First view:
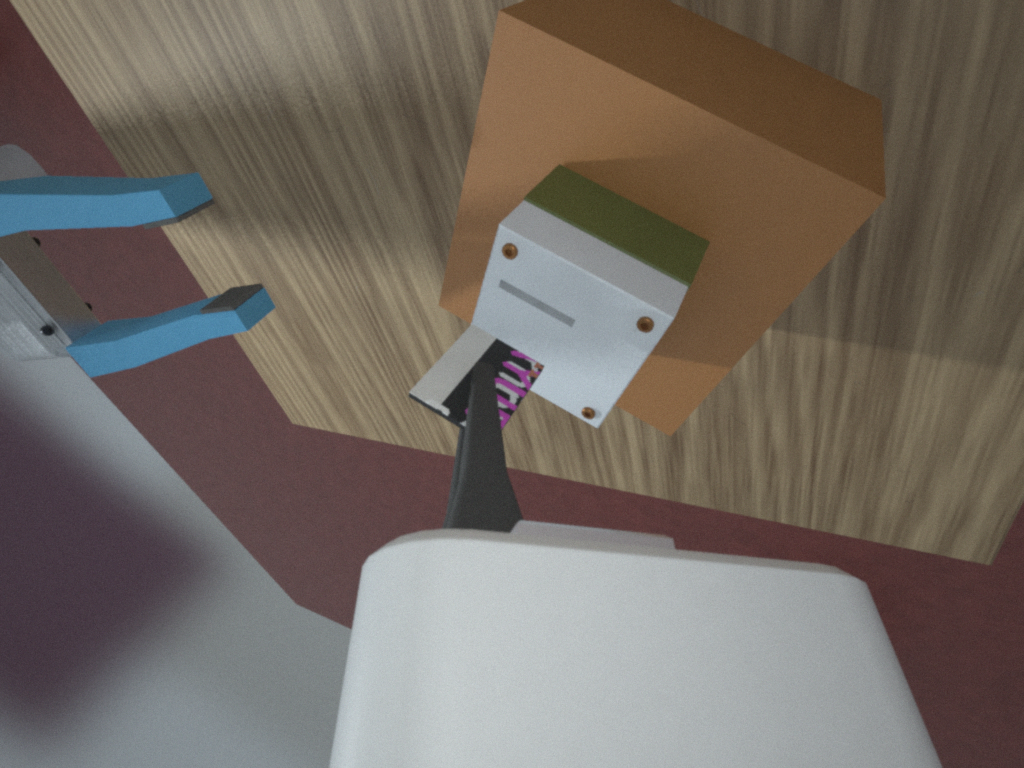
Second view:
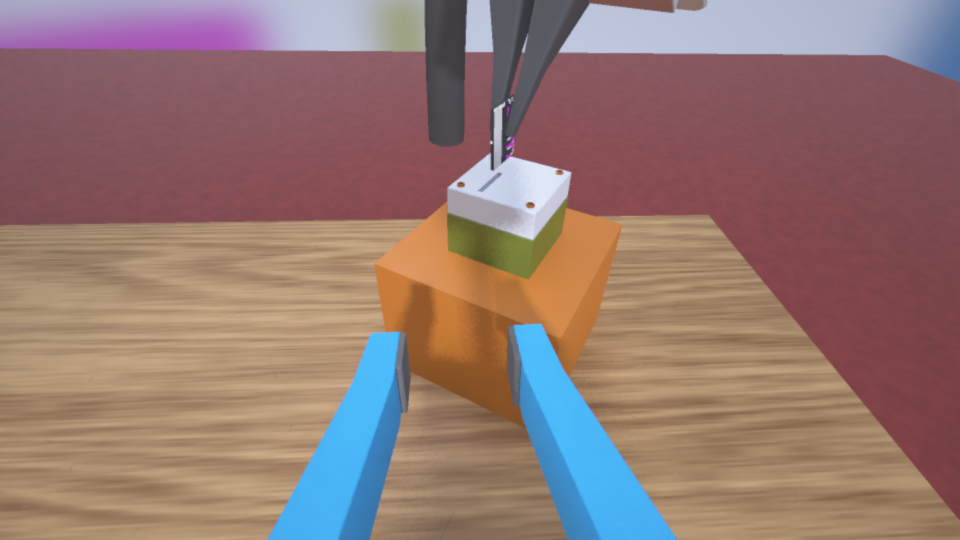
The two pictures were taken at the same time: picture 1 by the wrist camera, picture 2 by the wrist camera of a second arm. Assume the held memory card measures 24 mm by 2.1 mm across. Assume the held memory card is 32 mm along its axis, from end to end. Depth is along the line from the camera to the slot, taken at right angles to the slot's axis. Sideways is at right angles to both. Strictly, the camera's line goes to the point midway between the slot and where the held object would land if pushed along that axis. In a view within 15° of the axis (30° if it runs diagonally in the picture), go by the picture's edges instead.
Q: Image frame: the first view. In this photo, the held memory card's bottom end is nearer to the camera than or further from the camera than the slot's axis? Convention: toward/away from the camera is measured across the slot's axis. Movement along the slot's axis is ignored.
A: further
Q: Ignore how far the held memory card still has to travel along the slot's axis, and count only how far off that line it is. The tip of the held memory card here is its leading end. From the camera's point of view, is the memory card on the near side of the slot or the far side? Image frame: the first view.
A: The far side.
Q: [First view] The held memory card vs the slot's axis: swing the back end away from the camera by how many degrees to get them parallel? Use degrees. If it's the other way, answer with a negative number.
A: 1.9
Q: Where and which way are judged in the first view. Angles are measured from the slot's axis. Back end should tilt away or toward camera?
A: away
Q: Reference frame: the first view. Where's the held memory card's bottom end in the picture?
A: [507, 346]
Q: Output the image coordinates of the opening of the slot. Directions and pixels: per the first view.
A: [536, 303]
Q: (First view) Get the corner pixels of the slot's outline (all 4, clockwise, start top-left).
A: [500, 279], [575, 320], [572, 327], [498, 286]
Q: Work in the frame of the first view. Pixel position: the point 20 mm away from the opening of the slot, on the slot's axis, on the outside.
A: [505, 342]
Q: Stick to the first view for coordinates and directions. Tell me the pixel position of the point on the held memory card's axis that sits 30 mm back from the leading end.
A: [453, 414]
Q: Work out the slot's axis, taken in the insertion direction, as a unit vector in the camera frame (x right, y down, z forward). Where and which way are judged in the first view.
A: [0.44, -0.63, 0.64]
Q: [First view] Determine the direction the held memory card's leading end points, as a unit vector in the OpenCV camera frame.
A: [0.44, -0.60, 0.67]
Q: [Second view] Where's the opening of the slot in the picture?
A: [490, 181]
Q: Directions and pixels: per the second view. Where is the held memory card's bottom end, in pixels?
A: [502, 161]
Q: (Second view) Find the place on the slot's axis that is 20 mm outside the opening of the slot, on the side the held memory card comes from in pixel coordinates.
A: [491, 148]
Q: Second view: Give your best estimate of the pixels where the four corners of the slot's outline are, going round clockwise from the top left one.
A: [477, 190], [498, 172], [502, 173], [482, 192]
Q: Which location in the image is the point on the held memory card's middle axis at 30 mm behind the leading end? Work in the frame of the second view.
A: [503, 105]
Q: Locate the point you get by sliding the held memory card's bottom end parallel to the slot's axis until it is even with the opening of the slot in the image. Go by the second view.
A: [501, 185]
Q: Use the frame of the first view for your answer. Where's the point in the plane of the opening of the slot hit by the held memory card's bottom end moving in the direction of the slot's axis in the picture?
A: [528, 319]
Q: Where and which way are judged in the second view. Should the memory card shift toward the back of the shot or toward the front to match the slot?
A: Toward the back
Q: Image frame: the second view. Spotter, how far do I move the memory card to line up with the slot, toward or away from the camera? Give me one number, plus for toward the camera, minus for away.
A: -3.4 mm
